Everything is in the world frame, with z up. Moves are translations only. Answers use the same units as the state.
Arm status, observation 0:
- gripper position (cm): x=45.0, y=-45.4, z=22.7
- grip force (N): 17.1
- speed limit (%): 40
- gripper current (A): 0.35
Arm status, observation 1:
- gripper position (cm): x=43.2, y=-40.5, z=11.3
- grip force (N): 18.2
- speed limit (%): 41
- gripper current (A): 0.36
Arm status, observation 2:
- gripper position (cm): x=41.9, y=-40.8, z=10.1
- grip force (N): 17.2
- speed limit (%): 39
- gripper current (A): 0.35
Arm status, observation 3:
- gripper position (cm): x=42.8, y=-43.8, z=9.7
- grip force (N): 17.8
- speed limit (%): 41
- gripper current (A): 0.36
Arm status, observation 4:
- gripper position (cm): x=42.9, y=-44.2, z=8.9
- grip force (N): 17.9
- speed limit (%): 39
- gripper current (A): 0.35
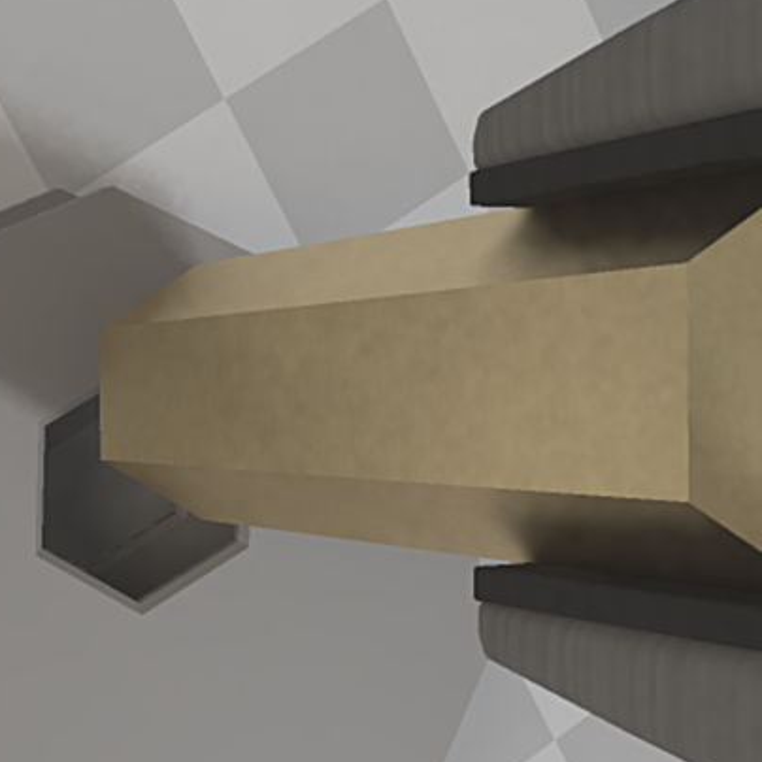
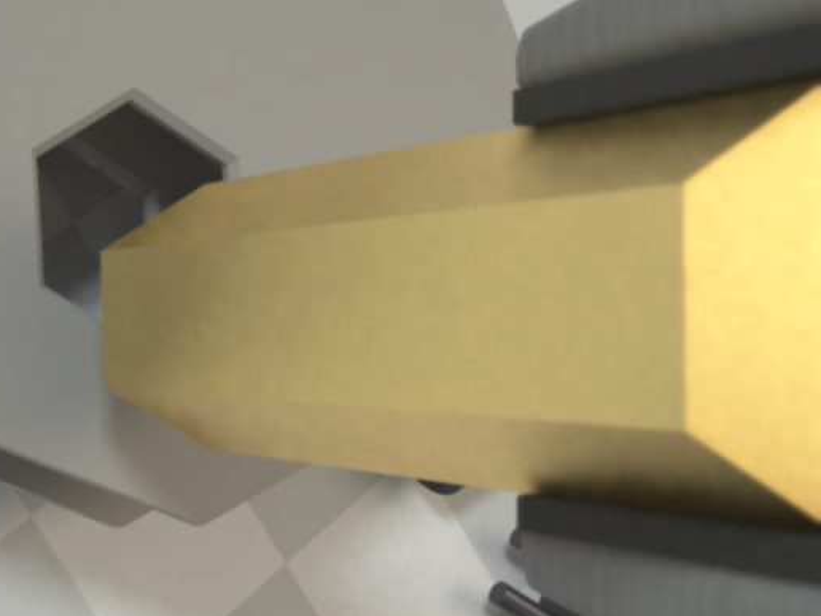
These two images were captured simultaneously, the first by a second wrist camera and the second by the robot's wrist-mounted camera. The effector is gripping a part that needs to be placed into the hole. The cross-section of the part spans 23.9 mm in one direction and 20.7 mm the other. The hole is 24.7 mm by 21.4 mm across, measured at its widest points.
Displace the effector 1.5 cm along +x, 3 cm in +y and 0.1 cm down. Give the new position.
x=44.4, y=-41.2, z=8.8
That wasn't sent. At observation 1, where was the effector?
x=43.2, y=-40.5, z=11.3
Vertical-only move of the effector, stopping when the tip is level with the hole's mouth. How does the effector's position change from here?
x=0.0, y=0.0, z=-1.2
